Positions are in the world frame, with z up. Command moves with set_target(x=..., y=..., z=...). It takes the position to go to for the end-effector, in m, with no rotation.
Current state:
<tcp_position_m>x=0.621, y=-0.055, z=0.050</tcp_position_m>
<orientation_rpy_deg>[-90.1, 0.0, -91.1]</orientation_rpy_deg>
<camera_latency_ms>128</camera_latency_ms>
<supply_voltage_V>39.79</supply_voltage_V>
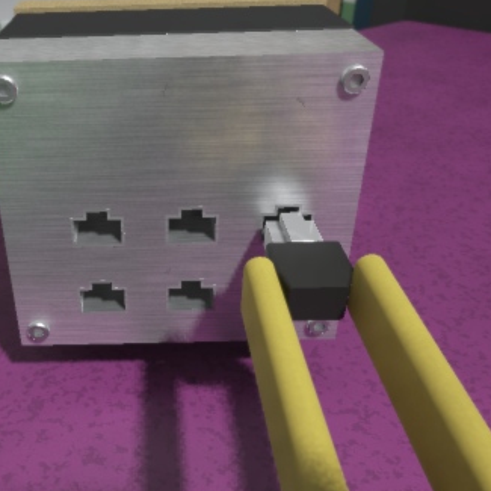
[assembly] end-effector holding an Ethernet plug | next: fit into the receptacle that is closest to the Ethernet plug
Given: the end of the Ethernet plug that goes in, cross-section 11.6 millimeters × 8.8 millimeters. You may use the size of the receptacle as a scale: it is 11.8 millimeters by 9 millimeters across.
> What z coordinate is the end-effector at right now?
0.050 m
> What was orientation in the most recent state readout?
[-90.1, 0.0, -91.1]
